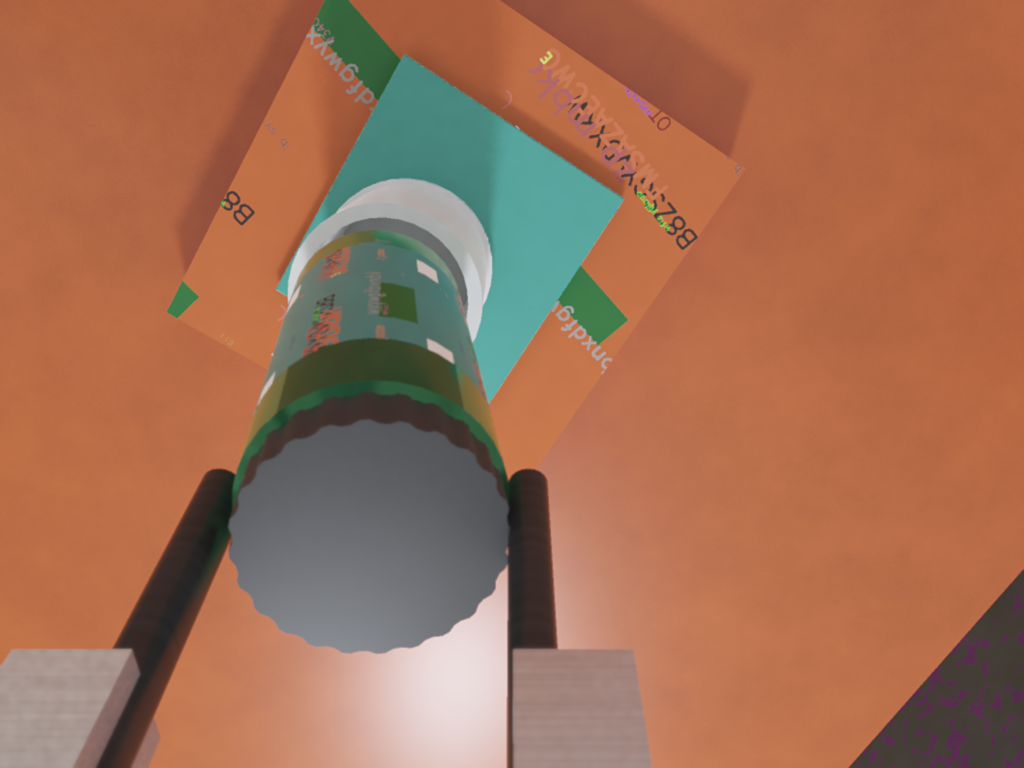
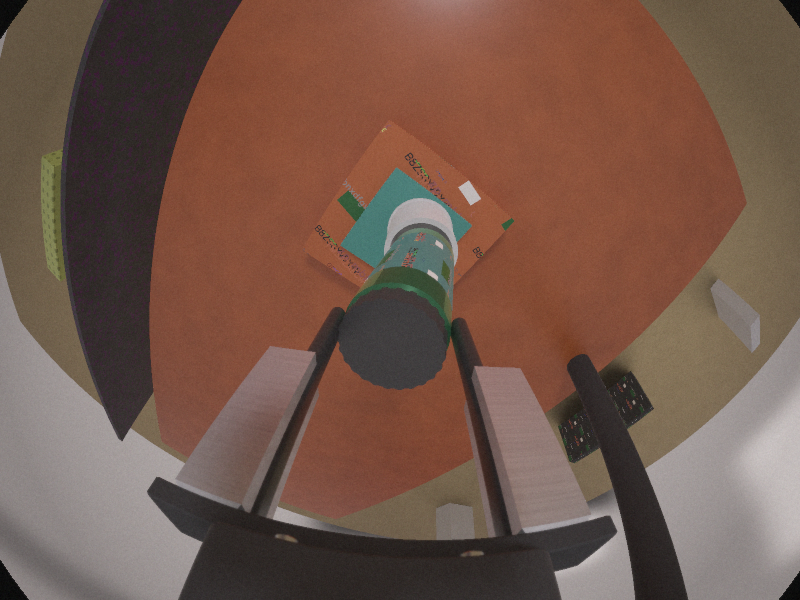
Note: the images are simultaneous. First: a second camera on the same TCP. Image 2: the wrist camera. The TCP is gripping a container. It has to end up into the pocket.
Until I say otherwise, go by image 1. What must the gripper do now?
Swing the container's tail end 8° left and 5° up in the image, pivoting on its leading end. Move the container 0.7 mm right. Then slide it straight in.
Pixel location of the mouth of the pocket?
(385, 301)
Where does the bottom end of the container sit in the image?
(377, 311)
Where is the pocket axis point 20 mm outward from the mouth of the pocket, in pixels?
(376, 315)
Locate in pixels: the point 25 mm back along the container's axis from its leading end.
(377, 338)
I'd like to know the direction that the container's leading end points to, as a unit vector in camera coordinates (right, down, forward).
[-0.14, -0.41, 0.90]
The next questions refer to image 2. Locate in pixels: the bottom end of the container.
(422, 258)
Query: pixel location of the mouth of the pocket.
(421, 253)
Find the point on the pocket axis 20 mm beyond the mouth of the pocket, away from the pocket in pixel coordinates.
(421, 262)
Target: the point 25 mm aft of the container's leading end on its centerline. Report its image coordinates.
(418, 268)
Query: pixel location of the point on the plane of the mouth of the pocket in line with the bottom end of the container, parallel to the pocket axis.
(421, 252)
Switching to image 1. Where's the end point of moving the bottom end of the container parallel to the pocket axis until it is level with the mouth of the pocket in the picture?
(383, 302)
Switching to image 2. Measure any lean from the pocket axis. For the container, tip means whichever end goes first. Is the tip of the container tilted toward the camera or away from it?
away
